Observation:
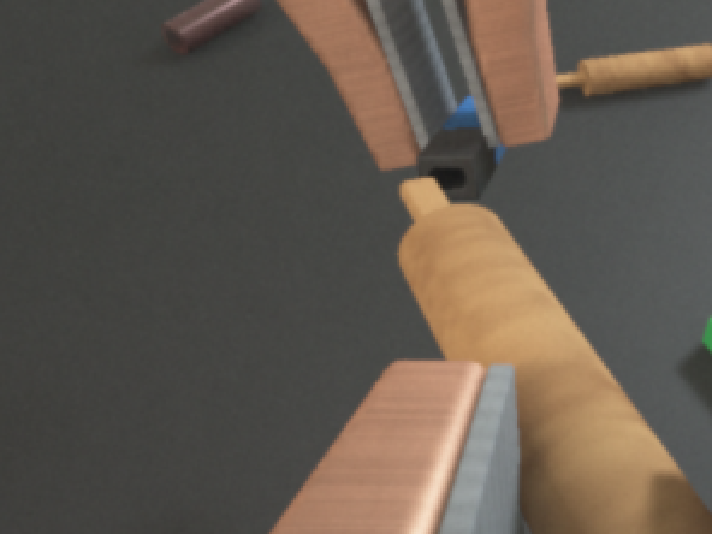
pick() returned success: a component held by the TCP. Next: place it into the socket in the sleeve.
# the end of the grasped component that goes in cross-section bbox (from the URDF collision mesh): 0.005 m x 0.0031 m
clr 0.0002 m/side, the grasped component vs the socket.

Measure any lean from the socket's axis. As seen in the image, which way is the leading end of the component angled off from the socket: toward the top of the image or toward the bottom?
top
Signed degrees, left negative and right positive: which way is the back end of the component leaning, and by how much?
+28°
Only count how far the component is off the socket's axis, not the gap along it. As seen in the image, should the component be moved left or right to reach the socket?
Right
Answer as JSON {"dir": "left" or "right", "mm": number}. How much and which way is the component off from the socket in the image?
{"dir": "left", "mm": 2}
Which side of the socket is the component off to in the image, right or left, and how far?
Left, 2 mm
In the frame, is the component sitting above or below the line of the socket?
Above
